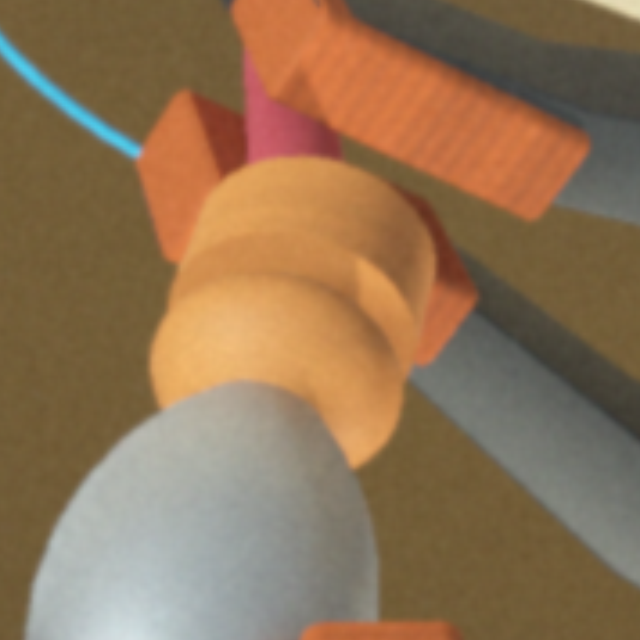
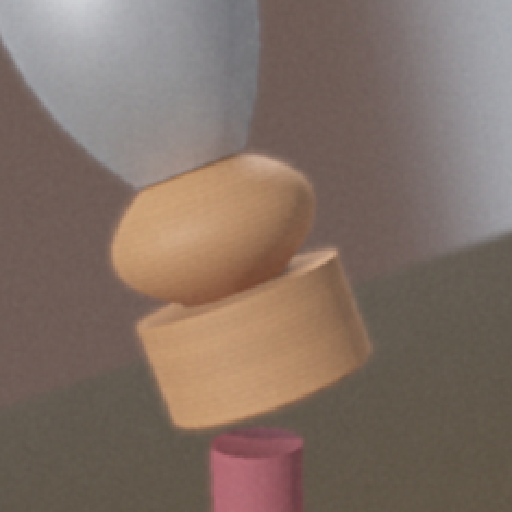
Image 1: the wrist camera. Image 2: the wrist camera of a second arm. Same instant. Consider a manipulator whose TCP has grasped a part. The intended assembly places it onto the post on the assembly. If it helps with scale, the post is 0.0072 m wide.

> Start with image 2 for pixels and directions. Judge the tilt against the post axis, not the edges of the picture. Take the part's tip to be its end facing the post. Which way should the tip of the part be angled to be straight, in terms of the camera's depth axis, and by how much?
Away from the camera, 5°
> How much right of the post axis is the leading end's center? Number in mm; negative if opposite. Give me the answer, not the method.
1.4
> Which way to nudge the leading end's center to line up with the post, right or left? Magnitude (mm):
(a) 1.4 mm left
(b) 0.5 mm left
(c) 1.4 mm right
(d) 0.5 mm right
a
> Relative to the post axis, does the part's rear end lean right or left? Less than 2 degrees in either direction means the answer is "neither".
left
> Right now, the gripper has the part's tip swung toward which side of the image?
Right
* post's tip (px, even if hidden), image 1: [302, 239]
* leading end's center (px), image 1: [314, 249]
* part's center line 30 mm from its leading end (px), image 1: [215, 575]
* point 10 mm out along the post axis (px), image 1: [308, 303]
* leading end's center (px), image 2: [273, 387]
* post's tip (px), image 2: [256, 442]
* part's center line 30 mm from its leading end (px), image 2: [132, 14]
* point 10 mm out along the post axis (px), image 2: [252, 319]
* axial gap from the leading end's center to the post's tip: 4.5 mm
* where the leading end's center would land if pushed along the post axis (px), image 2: [274, 441]
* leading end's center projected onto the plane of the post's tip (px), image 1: [312, 222]
